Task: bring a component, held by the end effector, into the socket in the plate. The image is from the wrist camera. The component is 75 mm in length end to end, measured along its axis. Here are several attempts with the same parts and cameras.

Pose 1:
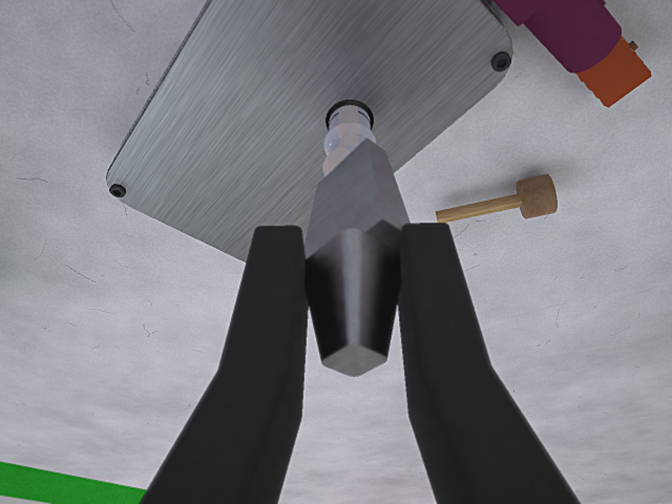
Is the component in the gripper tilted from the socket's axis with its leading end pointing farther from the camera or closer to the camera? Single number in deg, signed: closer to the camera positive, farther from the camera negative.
0

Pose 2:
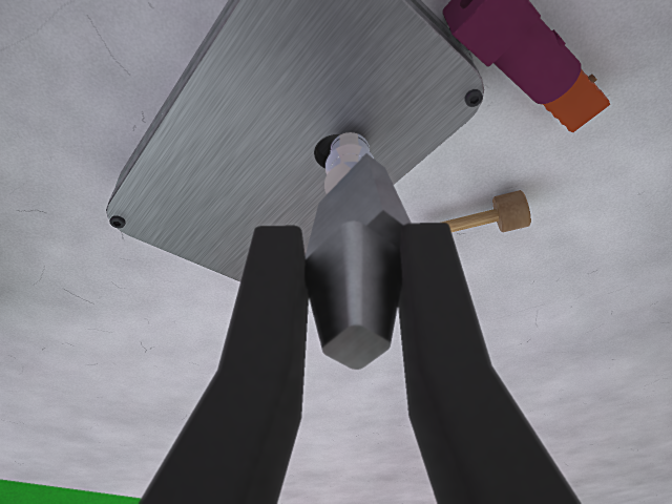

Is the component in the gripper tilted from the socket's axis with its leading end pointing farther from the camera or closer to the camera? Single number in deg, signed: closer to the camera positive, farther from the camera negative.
-11

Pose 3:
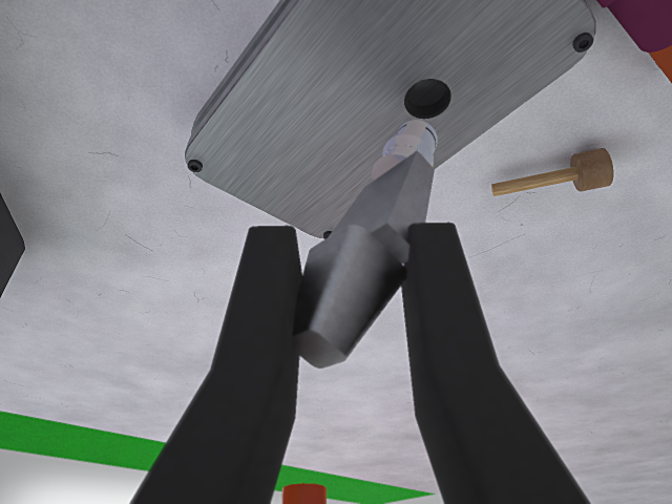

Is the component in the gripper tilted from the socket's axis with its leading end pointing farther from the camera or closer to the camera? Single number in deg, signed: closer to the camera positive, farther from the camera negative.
-13

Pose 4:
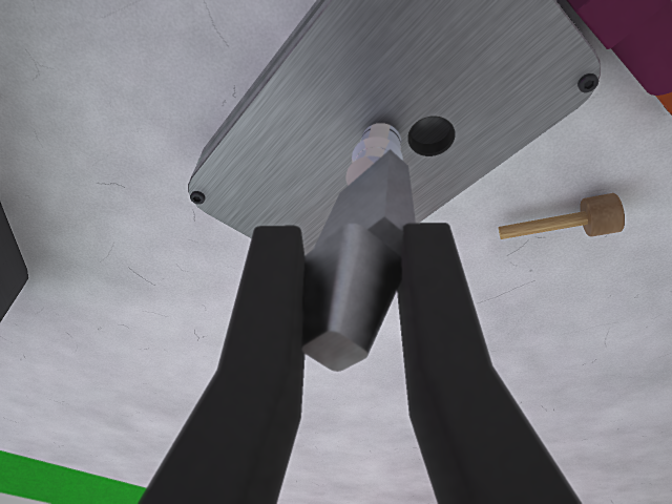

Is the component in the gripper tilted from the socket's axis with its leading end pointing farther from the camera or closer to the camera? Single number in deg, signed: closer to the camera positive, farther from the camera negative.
-6
